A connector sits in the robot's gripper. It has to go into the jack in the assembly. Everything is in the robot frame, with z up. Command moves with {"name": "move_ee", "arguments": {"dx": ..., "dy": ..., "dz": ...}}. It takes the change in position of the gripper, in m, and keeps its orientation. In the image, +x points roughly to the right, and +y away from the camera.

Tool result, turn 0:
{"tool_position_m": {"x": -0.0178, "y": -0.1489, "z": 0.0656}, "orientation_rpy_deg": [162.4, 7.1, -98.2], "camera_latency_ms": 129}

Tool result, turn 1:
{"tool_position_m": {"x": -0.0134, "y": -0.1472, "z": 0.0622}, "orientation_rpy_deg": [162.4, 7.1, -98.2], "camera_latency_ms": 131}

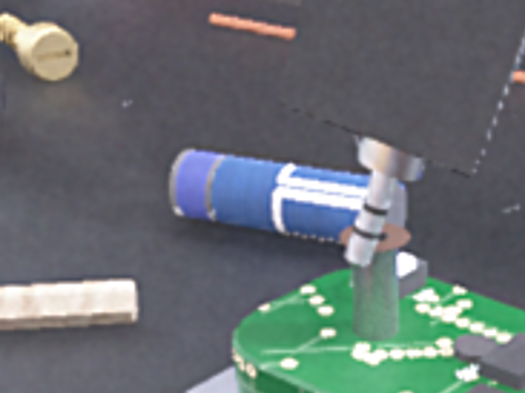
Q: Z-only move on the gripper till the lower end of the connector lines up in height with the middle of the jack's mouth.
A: {"name": "move_ee", "arguments": {"dx": 0.0000, "dy": 0.0000, "dz": -0.0005}}
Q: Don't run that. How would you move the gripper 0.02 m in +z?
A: {"name": "move_ee", "arguments": {"dx": 0.0000, "dy": 0.0000, "dz": 0.0200}}
